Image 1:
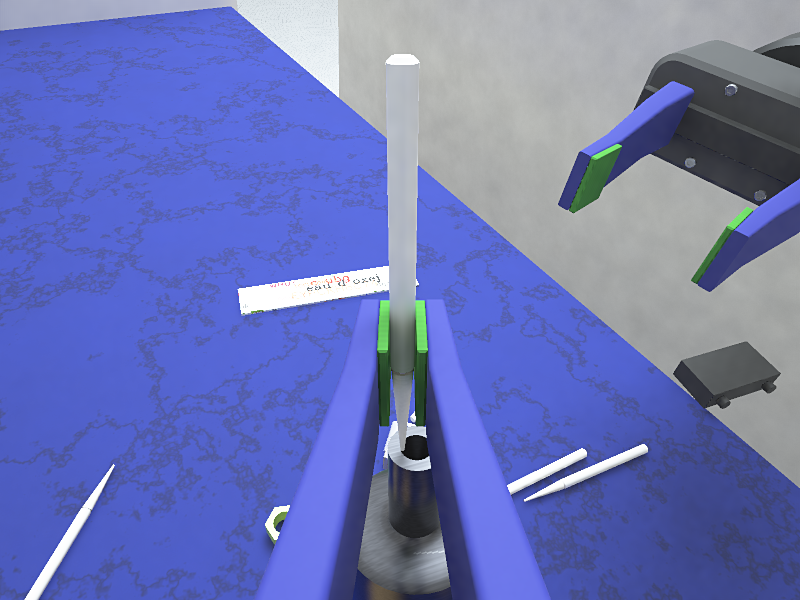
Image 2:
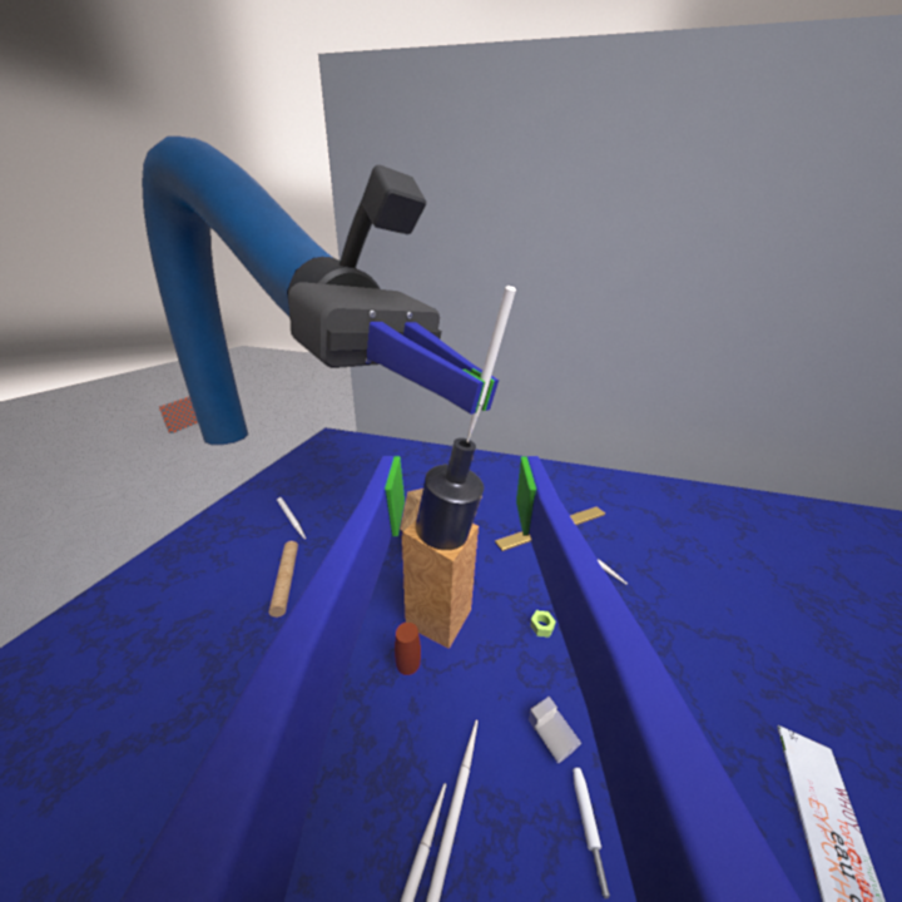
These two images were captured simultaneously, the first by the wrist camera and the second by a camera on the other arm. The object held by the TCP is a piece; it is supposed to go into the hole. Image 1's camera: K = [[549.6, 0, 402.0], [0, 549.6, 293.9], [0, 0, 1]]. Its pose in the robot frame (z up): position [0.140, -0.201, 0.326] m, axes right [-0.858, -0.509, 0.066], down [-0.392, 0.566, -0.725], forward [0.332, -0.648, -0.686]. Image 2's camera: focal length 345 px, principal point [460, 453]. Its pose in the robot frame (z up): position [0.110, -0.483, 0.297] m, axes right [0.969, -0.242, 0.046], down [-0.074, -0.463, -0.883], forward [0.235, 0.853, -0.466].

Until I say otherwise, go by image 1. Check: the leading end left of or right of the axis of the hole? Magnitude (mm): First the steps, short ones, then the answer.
Leading end at [402, 449], hole at [416, 447]
Gap along the axis ≈ 0.8 mm
Pushed straight in, it lands at [402, 451]
Its miss has a component of 13.9 px left
Scale that way ≈ 3.64 px/mm
Offset = 13.9 / 3.64 = 3.8 mm
Answer: 3.8 mm left
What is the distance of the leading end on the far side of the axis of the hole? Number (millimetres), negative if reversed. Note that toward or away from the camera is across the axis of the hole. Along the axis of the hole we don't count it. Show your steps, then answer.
Image 1: leading end at [402, 449], hole at [416, 447]
Image 2: leading end at [467, 440], hole at [464, 444]
Let g be the gap along the axis, d the offset away from image 1's camera, and s the offset to the right in image 1
s ≈ -3.8 mm
In image 1 it looks -0.7 mm out along the axis: 0.66 g + 0.75 d + 0.01 s = -0.7
In image 2 it looks 2.6 mm out along the axis: 0.86 g - 0.32 d - 0.39 s = 2.6
Solving: g = 0.7 mm, d = -1.5 mm
Answer: -1.5
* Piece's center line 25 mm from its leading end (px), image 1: [402, 379]
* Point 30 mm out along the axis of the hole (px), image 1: [418, 363]
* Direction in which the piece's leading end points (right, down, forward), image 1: [0.00, 0.84, 0.54]
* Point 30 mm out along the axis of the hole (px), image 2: [475, 405]
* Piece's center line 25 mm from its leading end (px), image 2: [476, 409]
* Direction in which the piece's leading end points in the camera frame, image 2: [-0.22, 0.82, 0.53]
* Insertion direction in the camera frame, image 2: [-0.21, 0.82, 0.53]
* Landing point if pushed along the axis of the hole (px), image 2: [467, 441]
